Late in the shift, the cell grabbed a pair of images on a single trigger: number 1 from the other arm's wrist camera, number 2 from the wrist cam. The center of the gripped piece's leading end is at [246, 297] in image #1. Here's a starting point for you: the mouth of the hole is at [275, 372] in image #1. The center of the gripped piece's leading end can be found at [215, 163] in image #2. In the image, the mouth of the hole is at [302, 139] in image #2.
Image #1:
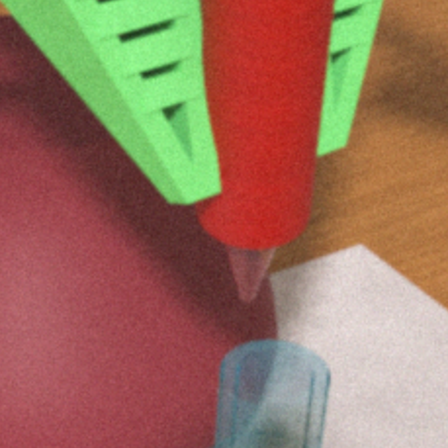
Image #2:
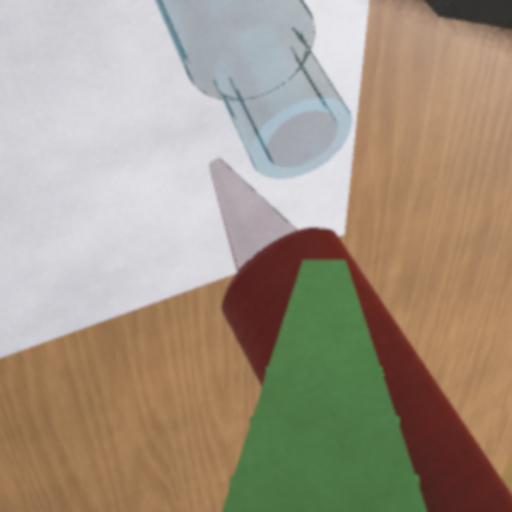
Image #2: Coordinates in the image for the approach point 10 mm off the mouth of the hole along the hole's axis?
[333, 195]
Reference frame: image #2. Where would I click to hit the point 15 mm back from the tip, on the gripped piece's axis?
[274, 262]
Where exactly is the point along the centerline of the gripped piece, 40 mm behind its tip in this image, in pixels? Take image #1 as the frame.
[264, 60]
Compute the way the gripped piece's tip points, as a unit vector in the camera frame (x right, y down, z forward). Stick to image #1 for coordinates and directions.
[-0.04, 0.62, 0.78]
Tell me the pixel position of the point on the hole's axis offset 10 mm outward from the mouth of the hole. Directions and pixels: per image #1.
[281, 312]
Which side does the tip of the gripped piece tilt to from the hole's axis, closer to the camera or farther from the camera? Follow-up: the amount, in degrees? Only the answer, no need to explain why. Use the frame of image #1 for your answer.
Farther, 11 degrees
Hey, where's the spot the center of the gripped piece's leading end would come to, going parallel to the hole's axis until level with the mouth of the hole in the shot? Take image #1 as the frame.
[245, 314]
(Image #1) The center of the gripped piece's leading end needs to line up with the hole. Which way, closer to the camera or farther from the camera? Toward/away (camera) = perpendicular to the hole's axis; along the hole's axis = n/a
Closer
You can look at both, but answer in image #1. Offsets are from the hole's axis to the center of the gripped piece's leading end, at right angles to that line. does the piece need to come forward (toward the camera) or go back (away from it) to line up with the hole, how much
forward, 13.0 mm
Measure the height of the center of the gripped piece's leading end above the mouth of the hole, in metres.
0.0030 m
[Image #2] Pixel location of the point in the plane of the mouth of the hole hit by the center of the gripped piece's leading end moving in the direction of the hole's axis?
[208, 146]
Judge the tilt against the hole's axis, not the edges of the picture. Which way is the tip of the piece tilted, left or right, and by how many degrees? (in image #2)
Left, 6 degrees
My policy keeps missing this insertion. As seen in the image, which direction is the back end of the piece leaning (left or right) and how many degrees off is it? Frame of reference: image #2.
Right, 6 degrees
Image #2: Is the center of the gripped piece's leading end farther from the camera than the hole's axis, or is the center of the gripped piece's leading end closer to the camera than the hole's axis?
Closer
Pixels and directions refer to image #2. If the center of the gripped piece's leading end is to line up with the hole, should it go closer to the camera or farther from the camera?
Farther
